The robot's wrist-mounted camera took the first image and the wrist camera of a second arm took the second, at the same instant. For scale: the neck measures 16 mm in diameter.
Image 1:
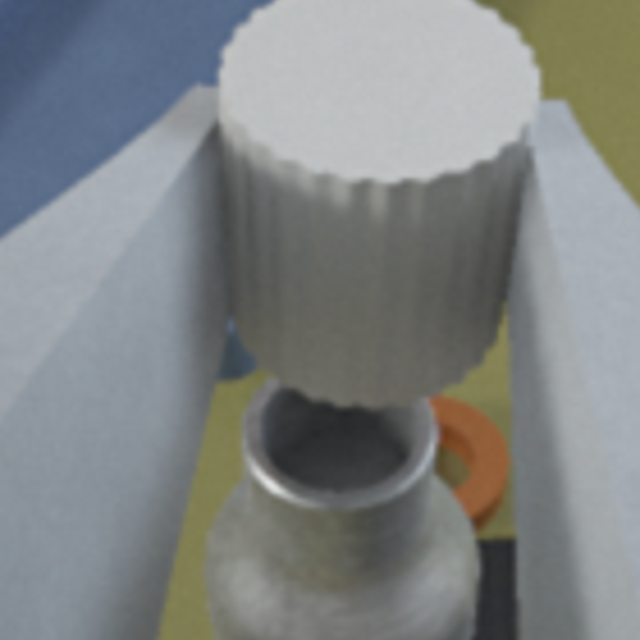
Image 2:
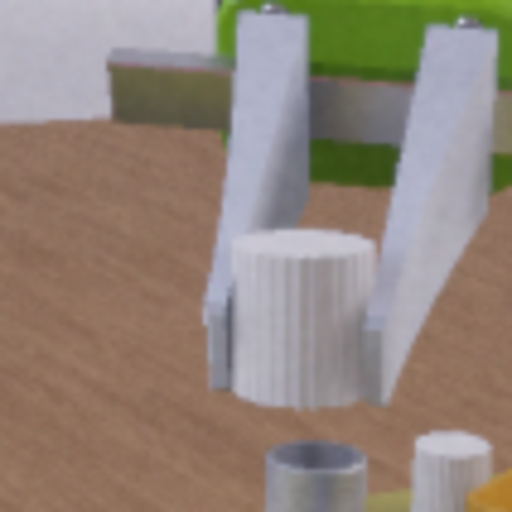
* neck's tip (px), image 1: (338, 427)
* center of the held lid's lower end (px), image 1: (367, 299)
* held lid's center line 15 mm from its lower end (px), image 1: (375, 156)
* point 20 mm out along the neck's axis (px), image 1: (336, 254)
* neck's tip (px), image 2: (316, 455)
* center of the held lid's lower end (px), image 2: (302, 389)
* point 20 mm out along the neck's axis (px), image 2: (321, 332)
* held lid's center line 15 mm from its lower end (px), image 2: (303, 293)
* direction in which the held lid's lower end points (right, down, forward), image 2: [-0.02, 0.93, 0.38]
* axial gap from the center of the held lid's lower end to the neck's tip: 11.6 mm
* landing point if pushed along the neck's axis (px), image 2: (300, 461)
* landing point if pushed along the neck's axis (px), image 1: (366, 394)

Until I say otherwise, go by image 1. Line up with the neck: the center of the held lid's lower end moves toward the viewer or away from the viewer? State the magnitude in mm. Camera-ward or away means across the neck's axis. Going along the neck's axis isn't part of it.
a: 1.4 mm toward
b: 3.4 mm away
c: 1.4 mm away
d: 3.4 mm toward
d

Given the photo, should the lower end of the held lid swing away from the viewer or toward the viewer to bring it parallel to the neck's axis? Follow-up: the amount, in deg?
2° toward

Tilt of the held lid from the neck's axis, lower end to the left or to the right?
left

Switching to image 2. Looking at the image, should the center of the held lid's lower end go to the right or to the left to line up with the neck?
right

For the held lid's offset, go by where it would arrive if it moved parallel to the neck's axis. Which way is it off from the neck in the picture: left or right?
Left
